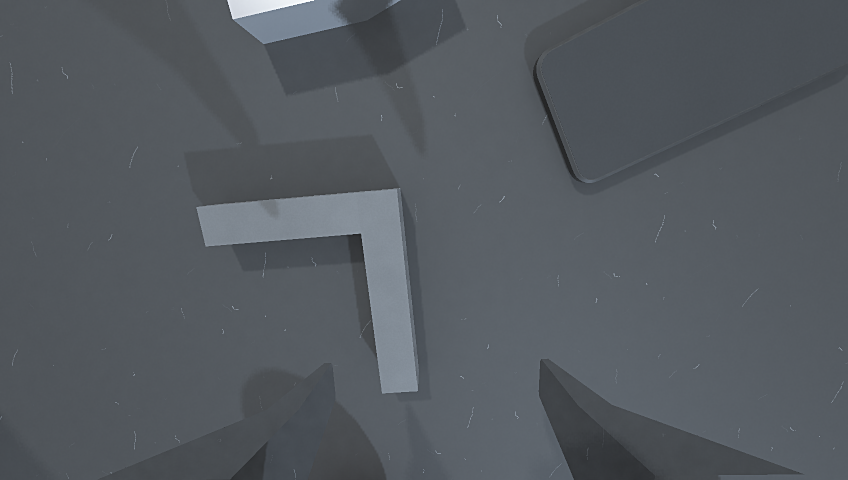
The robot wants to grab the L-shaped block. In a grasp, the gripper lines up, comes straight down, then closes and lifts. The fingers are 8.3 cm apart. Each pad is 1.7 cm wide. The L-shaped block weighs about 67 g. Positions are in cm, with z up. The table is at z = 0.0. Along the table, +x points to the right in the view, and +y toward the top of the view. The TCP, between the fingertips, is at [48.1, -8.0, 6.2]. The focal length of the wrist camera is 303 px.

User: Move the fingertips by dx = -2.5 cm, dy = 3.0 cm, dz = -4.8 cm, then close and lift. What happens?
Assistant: It's held firmly, and lifts cleanly.

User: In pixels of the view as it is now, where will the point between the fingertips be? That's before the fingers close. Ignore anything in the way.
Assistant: [388, 270]

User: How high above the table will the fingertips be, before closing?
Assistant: 1.5 cm

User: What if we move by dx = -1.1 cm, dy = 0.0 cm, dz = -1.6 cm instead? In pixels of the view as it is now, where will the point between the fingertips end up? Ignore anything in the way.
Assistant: [411, 355]

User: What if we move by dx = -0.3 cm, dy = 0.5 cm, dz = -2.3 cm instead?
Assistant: [428, 337]

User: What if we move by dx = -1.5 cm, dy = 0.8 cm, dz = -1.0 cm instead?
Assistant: [399, 347]

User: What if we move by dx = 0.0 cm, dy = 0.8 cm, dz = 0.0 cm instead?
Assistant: [435, 359]
